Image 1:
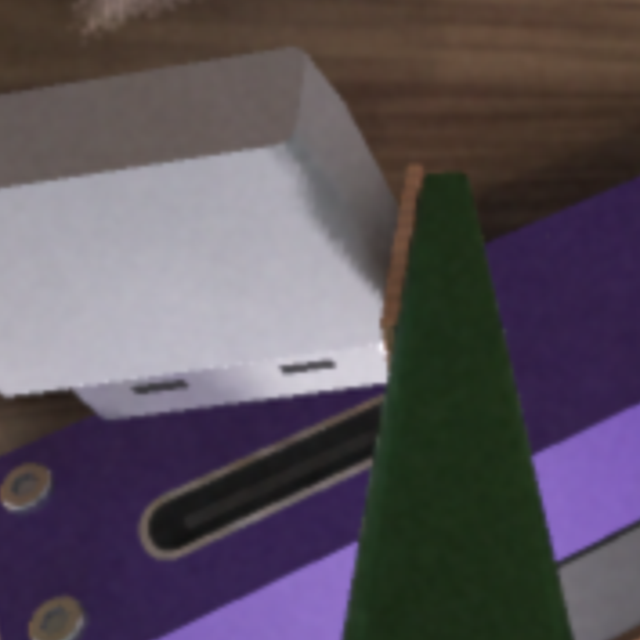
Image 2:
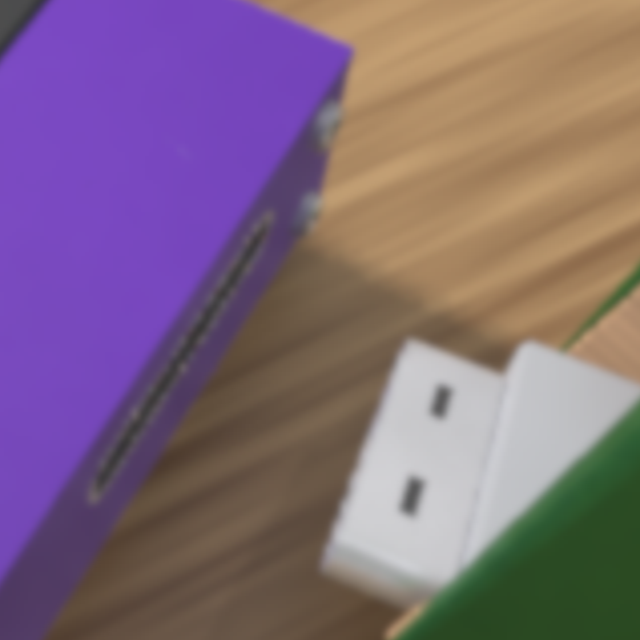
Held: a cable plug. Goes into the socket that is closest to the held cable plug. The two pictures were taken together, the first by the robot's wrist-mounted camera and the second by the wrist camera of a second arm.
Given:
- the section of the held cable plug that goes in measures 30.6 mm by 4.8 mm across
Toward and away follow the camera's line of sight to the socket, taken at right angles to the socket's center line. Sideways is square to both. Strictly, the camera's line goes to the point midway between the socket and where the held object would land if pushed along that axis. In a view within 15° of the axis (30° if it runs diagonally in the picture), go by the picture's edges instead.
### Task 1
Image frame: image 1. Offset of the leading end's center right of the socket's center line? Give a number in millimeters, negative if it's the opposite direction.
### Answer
0.0

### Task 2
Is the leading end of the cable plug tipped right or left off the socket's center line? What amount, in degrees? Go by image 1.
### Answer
7° right

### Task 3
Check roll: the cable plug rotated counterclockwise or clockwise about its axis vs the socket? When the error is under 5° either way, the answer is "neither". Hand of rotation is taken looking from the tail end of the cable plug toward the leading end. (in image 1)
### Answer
clockwise

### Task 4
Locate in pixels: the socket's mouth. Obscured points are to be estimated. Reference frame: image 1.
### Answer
(302, 464)

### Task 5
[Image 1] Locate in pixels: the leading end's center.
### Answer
(257, 377)

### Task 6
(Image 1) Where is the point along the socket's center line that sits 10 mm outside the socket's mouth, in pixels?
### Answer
(277, 417)

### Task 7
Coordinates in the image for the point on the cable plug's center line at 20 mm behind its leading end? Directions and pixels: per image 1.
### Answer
(159, 255)

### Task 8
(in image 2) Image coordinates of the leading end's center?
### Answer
(366, 445)

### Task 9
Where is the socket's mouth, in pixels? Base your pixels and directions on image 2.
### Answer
(185, 350)

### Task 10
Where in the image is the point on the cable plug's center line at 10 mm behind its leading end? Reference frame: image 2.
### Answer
(480, 493)

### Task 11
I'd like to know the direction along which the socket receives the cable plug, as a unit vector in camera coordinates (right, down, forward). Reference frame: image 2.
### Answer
[-0.84, -0.43, 0.33]

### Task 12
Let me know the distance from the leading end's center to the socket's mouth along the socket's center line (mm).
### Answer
17.5

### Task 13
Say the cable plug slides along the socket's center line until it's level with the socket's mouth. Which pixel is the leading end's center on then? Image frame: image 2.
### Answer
(185, 350)

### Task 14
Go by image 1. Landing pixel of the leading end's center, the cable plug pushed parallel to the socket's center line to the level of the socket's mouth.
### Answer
(302, 464)
